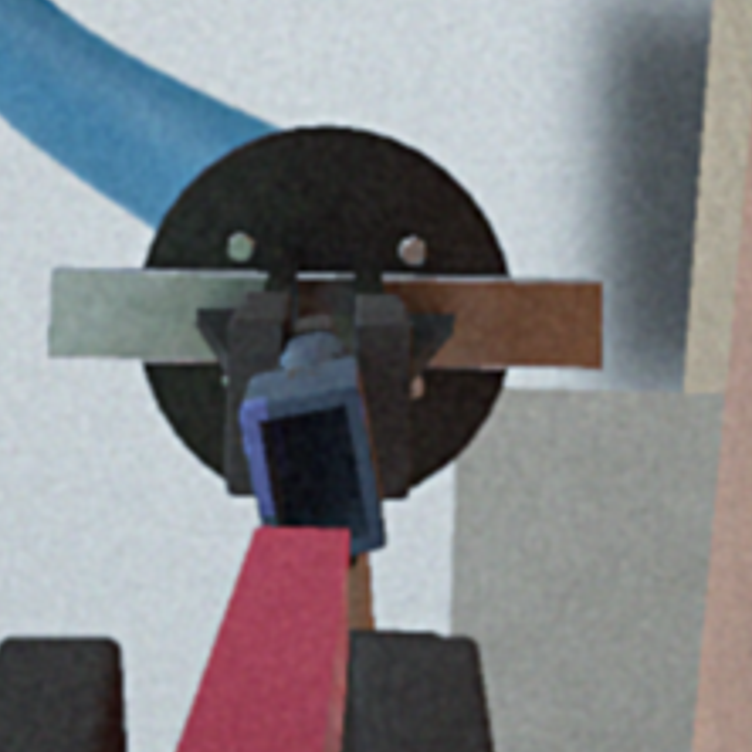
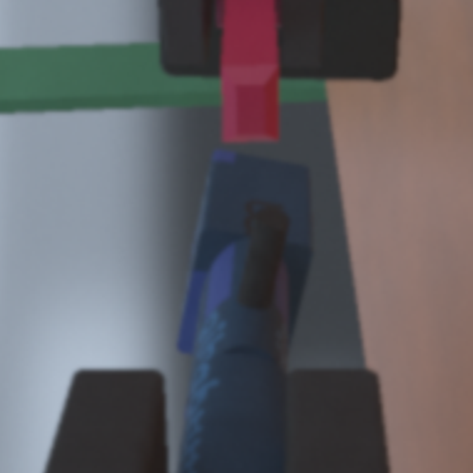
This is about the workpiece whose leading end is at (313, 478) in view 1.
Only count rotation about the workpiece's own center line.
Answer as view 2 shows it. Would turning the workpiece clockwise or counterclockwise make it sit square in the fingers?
counterclockwise
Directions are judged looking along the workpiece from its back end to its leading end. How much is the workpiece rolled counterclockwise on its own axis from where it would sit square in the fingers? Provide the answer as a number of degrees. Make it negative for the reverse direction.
-12
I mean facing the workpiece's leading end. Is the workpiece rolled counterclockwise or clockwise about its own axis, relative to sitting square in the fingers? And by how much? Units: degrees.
counterclockwise, 12°
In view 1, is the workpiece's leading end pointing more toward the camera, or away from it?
toward
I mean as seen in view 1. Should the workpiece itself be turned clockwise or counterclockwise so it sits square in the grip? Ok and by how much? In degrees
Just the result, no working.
clockwise, 12°
